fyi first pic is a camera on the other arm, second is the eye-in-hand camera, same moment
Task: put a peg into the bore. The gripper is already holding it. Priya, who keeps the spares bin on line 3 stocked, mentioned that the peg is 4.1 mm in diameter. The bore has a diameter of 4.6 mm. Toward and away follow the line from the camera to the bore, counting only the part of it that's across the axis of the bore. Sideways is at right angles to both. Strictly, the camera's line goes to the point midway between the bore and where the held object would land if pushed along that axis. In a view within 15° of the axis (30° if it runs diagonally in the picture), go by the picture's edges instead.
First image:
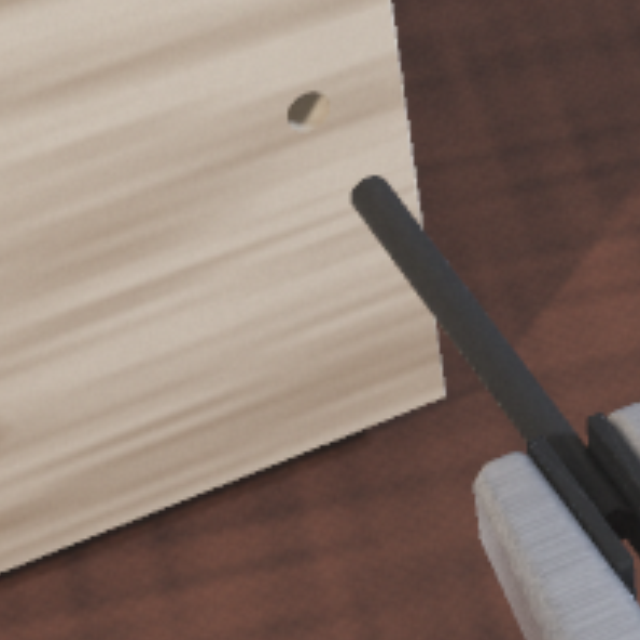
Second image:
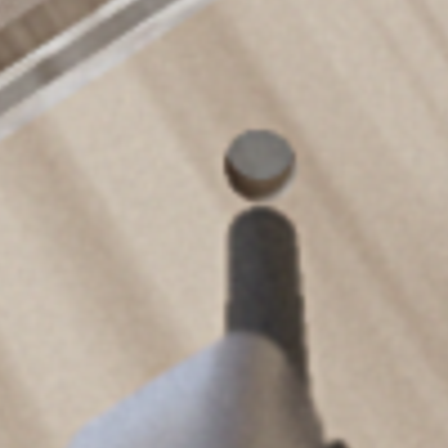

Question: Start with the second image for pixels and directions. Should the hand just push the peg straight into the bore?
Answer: Yes. It's lined up and straight, so slide it straight in.
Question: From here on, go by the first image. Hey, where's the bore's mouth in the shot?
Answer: (308, 111)
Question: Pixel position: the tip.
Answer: (369, 193)
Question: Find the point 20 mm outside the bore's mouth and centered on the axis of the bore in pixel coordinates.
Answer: (390, 222)
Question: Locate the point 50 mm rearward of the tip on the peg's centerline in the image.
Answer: (607, 513)
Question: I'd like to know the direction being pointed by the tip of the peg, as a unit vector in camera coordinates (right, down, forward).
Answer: [-0.45, -0.61, 0.65]
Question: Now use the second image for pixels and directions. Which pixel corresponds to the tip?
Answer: (262, 242)
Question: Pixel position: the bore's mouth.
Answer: (260, 166)
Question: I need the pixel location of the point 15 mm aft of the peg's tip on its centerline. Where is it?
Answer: (265, 338)
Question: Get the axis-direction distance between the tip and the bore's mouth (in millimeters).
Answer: 15.0 mm
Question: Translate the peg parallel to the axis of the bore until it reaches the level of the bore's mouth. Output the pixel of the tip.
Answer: (259, 165)
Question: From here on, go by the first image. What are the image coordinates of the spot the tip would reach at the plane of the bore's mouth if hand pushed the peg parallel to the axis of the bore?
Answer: (309, 111)
